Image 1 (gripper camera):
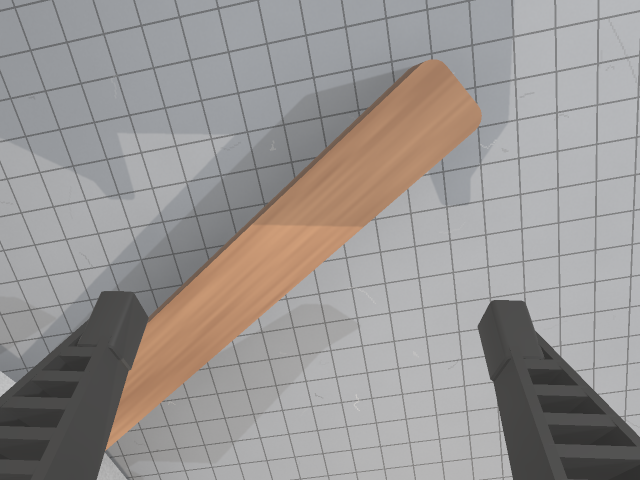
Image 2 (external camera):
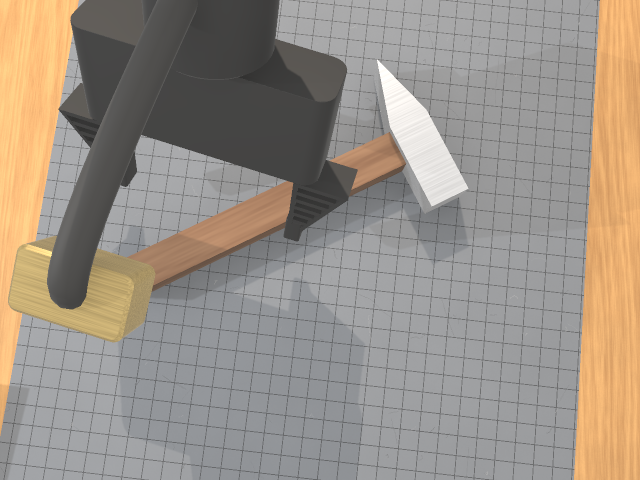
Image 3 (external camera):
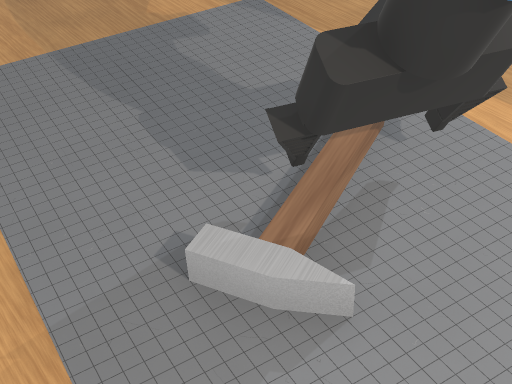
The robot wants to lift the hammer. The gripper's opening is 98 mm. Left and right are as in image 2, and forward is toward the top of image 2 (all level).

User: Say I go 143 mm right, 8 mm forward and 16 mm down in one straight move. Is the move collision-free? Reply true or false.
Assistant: false
